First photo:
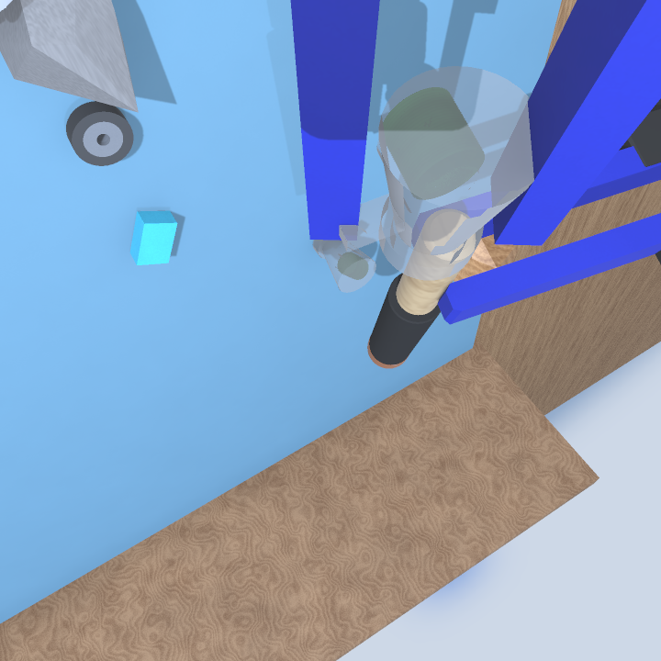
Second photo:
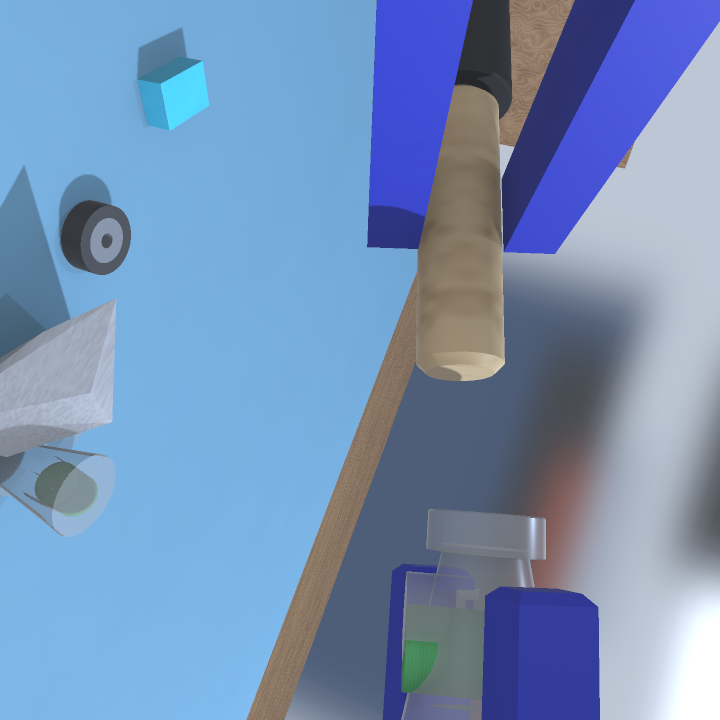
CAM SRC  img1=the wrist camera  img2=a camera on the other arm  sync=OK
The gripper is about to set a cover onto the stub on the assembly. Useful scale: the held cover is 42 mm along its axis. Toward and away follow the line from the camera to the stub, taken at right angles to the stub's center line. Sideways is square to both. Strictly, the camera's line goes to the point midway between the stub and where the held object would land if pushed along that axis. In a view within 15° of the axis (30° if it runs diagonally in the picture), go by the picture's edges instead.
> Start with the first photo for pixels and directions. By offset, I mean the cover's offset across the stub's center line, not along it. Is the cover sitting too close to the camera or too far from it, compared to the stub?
Too close
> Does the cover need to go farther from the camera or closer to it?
Farther from the camera, by 18.3 mm.
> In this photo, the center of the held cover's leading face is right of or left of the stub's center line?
Left
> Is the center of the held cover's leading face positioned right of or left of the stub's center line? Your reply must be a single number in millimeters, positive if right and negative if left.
-5.7
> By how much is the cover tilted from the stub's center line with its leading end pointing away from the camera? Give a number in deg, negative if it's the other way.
-1
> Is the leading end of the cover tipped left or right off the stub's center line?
Right
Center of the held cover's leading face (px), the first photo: [427, 236]
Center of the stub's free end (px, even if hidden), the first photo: [451, 231]
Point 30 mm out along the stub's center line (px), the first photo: [479, 182]
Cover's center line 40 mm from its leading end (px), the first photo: [460, 140]
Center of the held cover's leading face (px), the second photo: [486, 513]
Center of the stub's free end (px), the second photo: [459, 373]
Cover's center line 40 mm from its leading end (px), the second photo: [480, 718]
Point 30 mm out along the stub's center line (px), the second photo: [460, 528]
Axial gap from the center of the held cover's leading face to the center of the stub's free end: 26.6 mm
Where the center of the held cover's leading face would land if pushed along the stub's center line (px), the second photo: [484, 392]
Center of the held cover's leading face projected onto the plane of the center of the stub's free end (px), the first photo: [410, 273]
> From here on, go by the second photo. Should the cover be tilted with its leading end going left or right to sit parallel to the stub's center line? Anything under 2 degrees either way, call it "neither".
Left
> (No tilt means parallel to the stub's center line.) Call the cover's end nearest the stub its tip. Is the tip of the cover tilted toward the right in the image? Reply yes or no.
yes
